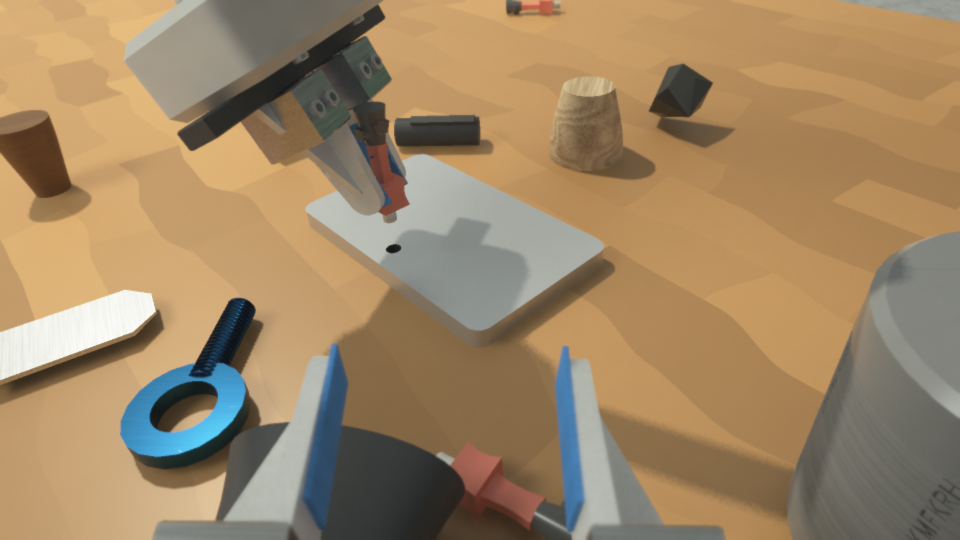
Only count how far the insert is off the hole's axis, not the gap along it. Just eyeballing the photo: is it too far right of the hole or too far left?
It's too far right.
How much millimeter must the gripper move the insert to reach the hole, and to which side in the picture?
0.7 mm to the left
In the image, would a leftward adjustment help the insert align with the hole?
Yes
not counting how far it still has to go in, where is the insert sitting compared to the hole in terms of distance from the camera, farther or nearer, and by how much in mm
nearer, 4.7 mm
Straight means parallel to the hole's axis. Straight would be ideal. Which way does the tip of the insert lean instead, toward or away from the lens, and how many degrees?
Toward the lens, 4°
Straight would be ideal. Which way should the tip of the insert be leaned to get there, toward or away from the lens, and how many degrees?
Away from the lens, 4°
